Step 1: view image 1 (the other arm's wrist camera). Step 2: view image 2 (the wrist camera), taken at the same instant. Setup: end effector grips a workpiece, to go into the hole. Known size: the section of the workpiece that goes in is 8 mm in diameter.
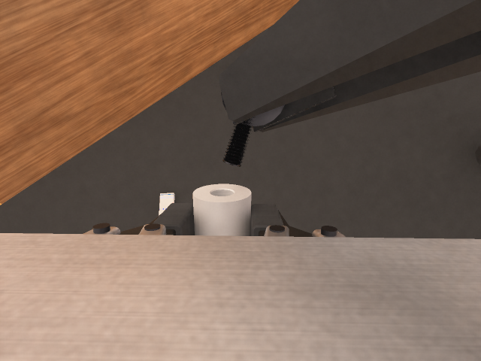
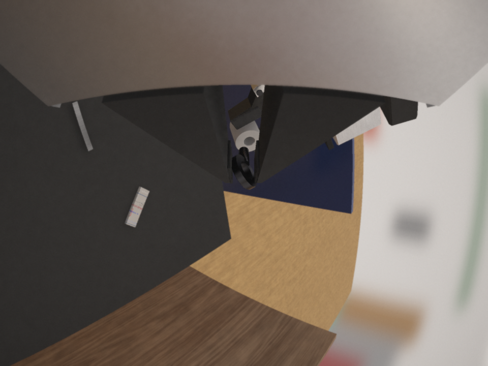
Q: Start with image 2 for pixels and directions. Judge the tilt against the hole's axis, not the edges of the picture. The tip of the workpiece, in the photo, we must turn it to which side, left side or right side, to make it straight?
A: left

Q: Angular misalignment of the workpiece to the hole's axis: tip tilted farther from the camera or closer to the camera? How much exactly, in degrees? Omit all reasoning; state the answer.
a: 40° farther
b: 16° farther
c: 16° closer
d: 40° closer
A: b

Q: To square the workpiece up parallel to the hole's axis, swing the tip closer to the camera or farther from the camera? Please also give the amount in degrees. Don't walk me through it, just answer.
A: Closer, 16°

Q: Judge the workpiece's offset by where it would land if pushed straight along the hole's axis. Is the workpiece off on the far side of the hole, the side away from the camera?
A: No

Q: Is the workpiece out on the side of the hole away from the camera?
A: No
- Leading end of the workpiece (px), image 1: (231, 163)
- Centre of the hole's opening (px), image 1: (222, 192)
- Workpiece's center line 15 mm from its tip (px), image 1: (243, 127)
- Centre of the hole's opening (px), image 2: (249, 141)
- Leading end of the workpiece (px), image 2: (243, 150)
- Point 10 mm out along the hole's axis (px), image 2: (252, 149)
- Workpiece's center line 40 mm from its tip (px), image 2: (243, 182)
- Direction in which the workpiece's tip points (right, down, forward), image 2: [0.00, -0.61, 0.79]
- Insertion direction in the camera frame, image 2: [-0.23, -0.74, 0.63]
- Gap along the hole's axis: 9.9 mm
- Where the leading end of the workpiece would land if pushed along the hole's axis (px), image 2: (240, 142)
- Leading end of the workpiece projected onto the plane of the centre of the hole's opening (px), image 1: (231, 187)

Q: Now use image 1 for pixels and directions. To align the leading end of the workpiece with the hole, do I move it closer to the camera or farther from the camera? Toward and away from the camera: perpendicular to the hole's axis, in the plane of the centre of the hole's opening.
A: Closer

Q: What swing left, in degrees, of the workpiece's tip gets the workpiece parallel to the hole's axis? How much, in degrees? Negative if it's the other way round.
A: -18

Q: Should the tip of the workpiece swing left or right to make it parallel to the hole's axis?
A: Right
